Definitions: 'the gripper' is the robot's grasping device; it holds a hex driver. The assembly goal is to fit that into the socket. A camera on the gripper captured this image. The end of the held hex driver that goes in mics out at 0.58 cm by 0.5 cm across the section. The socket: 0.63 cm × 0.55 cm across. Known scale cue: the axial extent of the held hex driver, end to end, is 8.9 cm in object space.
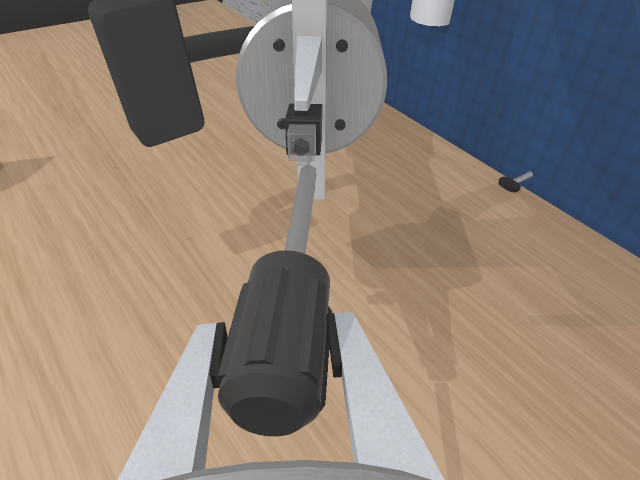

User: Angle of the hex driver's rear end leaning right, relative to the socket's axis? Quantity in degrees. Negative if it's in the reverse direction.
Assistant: -1
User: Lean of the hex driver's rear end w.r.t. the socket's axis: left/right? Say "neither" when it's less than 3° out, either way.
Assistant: neither
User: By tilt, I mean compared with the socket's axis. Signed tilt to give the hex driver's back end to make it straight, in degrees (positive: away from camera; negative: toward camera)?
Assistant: -5°
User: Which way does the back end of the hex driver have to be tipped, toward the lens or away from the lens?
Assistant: Toward the lens
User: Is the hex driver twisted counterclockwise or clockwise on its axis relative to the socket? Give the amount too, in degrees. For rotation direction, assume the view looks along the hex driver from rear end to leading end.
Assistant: counterclockwise, 2°
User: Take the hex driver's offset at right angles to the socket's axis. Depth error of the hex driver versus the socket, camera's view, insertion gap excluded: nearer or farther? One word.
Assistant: farther
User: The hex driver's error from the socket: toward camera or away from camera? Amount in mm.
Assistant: Away from camera, 8 mm.
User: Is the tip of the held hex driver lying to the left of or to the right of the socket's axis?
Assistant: right
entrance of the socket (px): (301, 148)
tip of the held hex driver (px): (308, 171)
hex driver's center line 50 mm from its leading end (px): (291, 274)
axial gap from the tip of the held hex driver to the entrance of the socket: 0 mm
